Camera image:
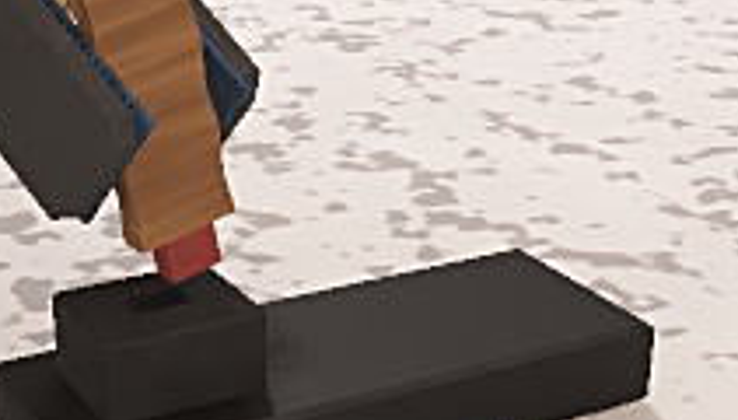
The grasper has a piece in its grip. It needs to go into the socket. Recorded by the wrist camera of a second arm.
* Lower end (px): (190, 268)
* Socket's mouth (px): (157, 301)
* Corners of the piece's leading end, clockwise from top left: (157, 274), (205, 252), (222, 262), (174, 284)
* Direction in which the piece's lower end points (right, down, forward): [0.15, 0.82, 0.56]
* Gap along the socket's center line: 3.1 mm
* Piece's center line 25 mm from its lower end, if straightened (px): (184, 49)
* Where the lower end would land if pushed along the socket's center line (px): (190, 293)

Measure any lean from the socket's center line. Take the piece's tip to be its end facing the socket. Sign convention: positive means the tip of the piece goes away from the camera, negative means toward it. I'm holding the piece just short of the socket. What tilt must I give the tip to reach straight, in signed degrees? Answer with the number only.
-4.9

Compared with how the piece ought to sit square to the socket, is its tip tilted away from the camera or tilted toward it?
Away from the camera

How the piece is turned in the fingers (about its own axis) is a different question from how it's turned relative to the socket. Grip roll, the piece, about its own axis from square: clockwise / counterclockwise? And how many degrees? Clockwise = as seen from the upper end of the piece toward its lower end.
Unclear from this view: somewhere between 38.0 degrees clockwise and 9.0 degrees clockwise. A closer look or another angle would help.

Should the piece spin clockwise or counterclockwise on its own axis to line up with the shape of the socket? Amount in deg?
Hard to tell from this view: somewhere between 26.0 degrees clockwise and 3.0 degrees counterclockwise. A closer look or another angle would help.

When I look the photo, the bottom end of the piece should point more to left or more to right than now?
left

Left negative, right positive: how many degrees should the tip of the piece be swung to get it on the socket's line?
-9.9°
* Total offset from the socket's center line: 4.1 mm
